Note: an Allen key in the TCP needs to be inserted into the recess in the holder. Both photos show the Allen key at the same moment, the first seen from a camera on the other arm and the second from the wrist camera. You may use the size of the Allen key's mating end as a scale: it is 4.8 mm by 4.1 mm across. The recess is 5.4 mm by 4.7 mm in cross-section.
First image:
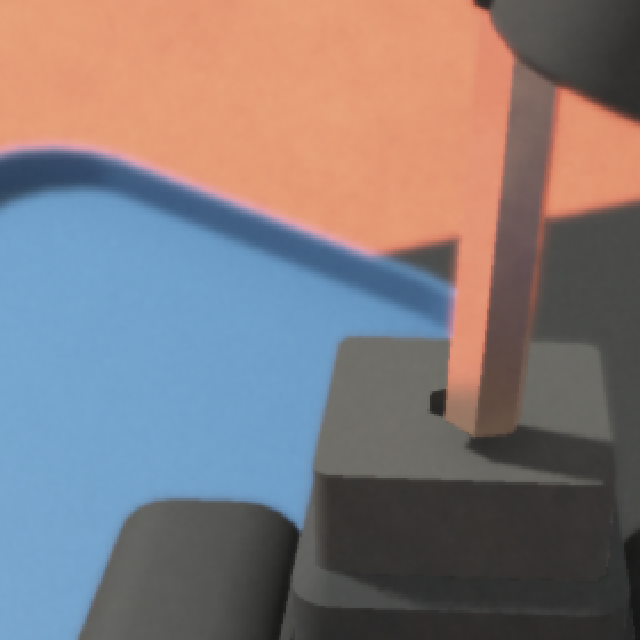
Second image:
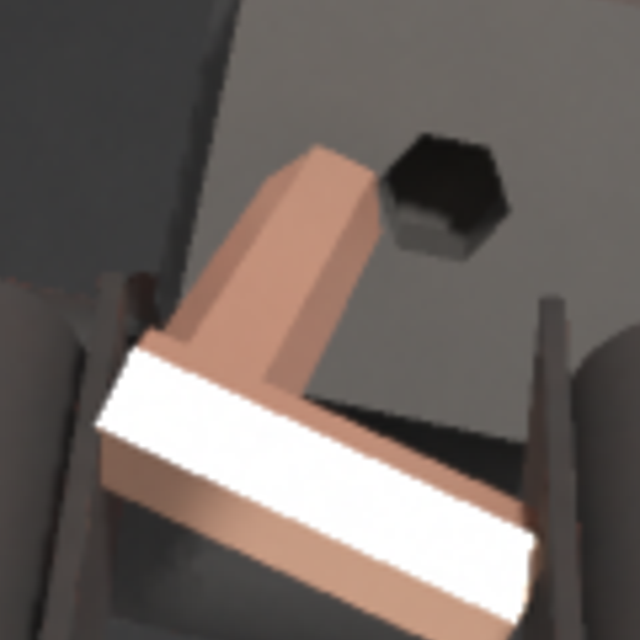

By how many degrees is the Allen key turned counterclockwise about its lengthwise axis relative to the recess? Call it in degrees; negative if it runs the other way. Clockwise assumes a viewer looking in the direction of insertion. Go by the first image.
-12
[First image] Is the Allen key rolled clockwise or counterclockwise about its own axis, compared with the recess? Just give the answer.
Clockwise
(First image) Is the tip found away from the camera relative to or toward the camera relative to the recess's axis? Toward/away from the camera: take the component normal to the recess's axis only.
Toward
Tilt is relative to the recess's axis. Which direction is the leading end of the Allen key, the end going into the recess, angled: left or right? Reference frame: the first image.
left
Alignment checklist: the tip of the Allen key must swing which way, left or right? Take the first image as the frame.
right
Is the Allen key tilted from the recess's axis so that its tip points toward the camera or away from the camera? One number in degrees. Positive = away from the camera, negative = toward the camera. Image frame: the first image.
4
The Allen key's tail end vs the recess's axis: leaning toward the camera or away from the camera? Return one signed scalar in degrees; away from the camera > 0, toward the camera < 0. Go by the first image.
-4
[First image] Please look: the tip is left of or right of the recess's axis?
Right
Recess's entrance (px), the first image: (466, 403)
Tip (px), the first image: (483, 419)
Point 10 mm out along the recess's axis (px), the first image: (472, 252)
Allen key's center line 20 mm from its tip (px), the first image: (518, 89)
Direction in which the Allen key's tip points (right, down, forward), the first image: [-0.08, 0.80, 0.59]
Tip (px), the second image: (324, 204)
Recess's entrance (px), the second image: (443, 197)
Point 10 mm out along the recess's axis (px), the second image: (439, 249)
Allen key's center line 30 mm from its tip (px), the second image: (191, 432)
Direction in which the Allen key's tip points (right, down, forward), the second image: [0.12, -0.20, 0.97]
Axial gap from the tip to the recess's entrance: 1 mm
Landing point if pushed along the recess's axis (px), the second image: (326, 198)
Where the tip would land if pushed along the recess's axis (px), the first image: (482, 439)
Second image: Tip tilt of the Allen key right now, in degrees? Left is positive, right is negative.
-4°
